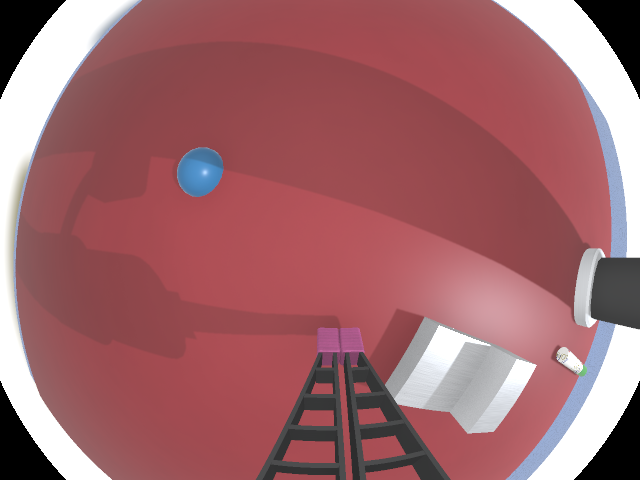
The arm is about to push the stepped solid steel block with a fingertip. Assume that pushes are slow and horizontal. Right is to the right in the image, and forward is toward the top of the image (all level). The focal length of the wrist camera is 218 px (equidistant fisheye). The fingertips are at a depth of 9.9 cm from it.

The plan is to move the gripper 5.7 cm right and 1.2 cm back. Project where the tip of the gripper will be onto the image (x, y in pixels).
[438, 344]

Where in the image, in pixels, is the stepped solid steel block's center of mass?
[469, 379]

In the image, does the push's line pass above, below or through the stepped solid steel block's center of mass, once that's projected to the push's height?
Above it

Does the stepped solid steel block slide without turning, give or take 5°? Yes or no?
No

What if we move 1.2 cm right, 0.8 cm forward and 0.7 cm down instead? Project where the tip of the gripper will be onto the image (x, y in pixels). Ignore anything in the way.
[361, 315]

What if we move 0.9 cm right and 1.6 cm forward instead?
[357, 302]

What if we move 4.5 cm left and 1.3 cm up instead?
[240, 341]

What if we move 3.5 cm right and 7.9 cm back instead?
[388, 434]
